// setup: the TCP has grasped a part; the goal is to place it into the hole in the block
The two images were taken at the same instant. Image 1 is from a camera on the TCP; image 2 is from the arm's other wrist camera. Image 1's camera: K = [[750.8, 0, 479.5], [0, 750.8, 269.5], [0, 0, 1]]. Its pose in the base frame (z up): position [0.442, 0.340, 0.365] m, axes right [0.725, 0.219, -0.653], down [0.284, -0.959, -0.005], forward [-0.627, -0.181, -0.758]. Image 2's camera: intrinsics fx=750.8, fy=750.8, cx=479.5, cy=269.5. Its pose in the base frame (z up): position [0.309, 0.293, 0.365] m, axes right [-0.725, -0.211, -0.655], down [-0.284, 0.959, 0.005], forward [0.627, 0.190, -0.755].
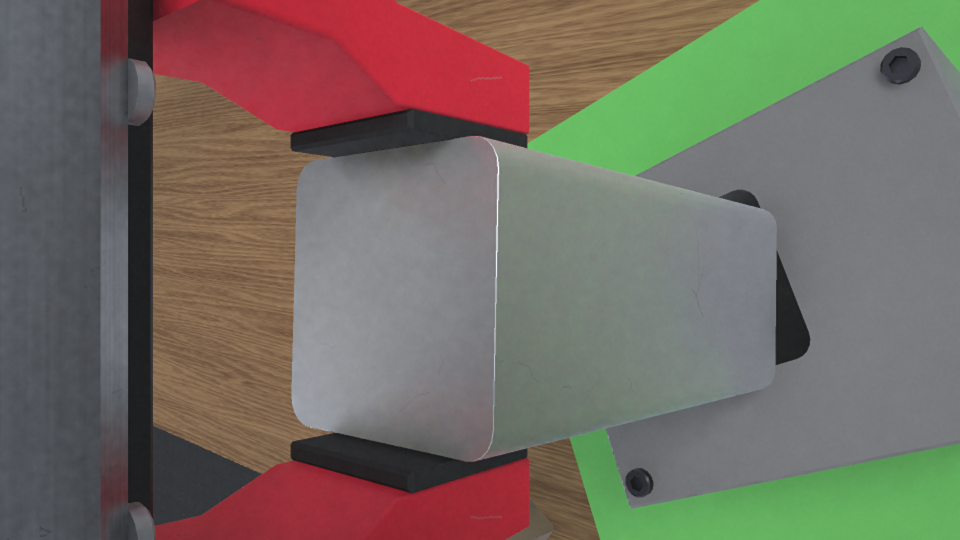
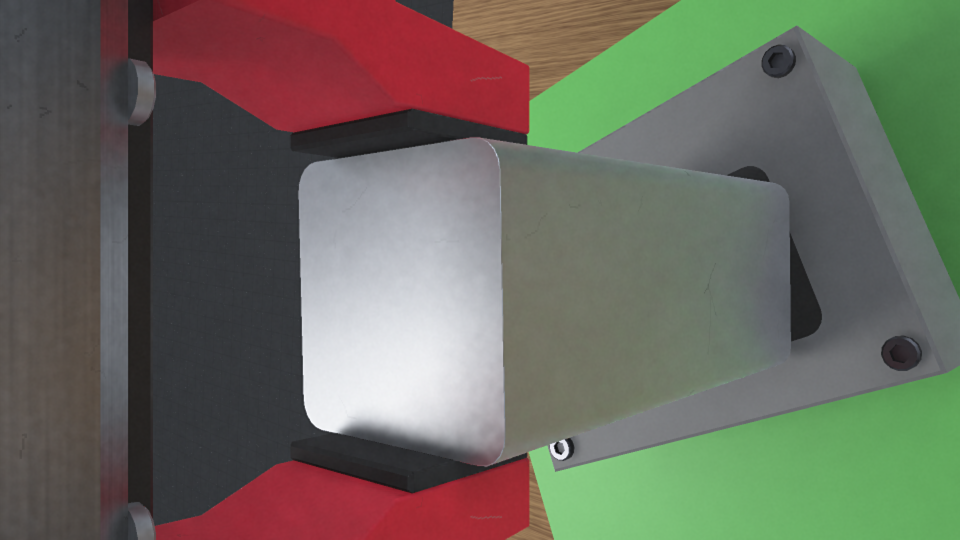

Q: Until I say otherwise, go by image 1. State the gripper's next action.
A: Turn the part 21 deg counterclockwise, as seen from its tail end. Then push it straight in.
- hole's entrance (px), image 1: x=701, y=296
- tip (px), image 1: x=689, y=297
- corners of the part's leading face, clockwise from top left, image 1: x=615, y=215, x=777, y=207, x=775, y=391, x=613, y=375
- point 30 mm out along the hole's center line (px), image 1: x=634, y=299
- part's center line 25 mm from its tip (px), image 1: x=632, y=296
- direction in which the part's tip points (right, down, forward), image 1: [0.65, 0.03, 0.76]
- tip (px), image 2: x=701, y=274
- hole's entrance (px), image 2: x=711, y=274
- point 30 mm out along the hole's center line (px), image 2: x=644, y=276
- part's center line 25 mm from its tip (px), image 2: x=643, y=278
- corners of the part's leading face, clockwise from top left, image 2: x=624, y=193, x=789, y=180, x=791, y=367, x=627, y=354
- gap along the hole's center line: 5.5 mm
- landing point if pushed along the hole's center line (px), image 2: x=712, y=274
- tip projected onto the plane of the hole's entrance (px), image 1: x=700, y=296
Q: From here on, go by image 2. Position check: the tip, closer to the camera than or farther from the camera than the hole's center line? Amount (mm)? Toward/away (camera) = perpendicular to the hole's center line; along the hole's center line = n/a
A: 0.3 mm closer
